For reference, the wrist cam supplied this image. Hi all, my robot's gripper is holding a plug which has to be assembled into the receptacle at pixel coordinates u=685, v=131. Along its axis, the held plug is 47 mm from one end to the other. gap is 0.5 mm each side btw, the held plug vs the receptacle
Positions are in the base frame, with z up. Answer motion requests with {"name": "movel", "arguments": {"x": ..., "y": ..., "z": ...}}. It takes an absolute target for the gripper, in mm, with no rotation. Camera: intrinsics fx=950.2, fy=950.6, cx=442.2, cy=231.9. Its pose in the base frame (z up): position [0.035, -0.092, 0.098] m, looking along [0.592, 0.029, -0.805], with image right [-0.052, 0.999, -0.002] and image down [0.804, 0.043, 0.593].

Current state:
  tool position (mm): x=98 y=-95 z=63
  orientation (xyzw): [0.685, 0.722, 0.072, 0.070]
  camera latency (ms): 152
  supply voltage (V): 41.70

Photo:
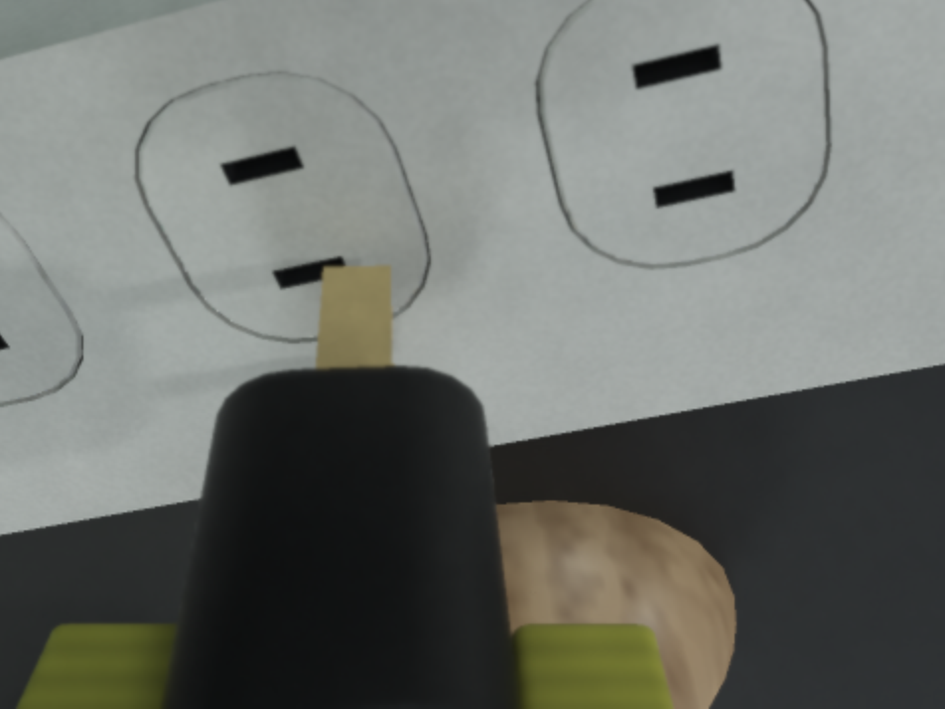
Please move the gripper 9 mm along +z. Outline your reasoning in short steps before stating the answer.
Now at x=98 y=-95 z=63
Move by x=0 y=0 z=9
x: 98 + 0 = 98
y: -95 + 0 = -95
z: 63 + 9 = 72
=> {"name": "movel", "arguments": {"x": 98, "y": -95, "z": 72}}

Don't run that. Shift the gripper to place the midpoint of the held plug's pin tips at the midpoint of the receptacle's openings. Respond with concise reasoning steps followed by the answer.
Now at x=98 y=-95 z=63
Move by x=-22 y=28 z=-2
x: 98 - 22 = 76
y: -95 + 28 = -67
z: 63 - 2 = 61
=> {"name": "movel", "arguments": {"x": 76, "y": -67, "z": 61}}
